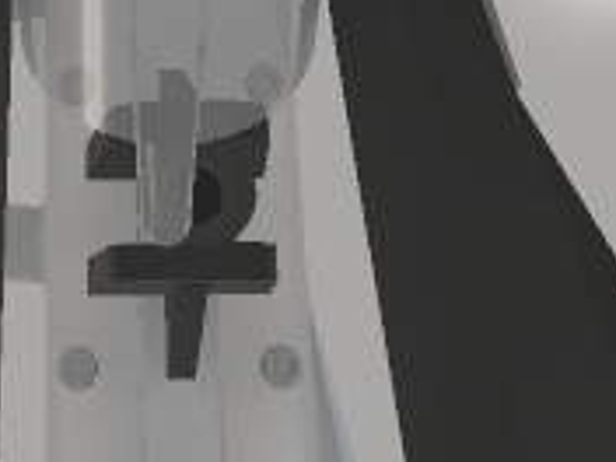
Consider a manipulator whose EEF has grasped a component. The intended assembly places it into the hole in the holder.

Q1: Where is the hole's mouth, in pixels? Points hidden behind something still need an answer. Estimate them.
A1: (205, 192)
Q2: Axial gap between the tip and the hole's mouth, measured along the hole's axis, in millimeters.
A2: Can't tell exactly when looking along the axis: probably 11 to 25 mm. A side view would settle it.
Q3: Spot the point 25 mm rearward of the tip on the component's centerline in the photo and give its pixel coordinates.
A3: (166, 8)
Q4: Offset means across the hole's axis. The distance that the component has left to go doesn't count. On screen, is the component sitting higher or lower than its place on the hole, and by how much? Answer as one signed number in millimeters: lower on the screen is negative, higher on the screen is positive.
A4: -2.5 mm
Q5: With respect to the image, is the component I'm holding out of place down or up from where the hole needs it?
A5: down
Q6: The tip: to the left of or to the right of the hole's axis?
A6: left
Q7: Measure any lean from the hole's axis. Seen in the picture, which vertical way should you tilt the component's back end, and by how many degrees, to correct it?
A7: Down, 31°
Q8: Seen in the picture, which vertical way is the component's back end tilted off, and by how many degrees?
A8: Up, 31°
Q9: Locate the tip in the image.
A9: (165, 223)
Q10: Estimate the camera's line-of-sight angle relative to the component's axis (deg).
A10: 31 degrees
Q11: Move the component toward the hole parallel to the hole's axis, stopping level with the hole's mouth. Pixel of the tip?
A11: (159, 222)
